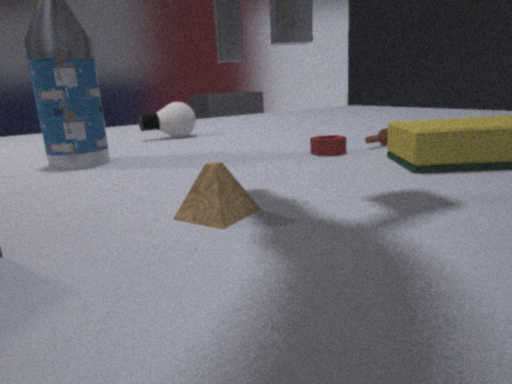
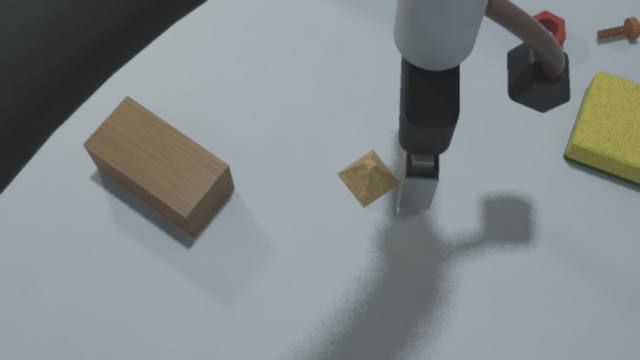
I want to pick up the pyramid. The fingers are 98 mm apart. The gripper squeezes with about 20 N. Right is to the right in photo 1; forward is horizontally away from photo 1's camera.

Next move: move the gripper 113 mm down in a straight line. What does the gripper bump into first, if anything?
The table
